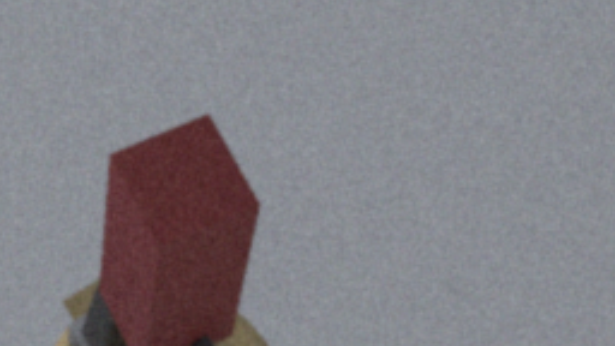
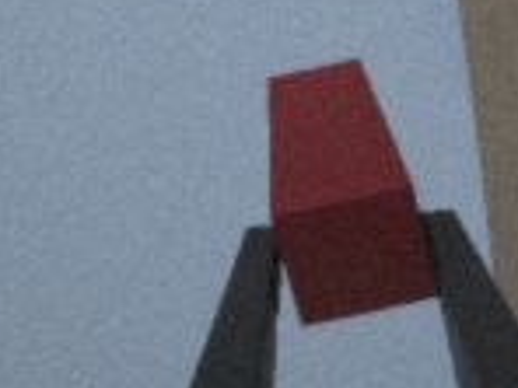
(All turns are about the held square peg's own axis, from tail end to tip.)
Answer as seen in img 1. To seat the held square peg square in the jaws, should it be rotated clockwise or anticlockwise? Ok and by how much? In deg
Anticlockwise, 7°
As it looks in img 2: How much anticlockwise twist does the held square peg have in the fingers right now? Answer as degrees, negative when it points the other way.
7
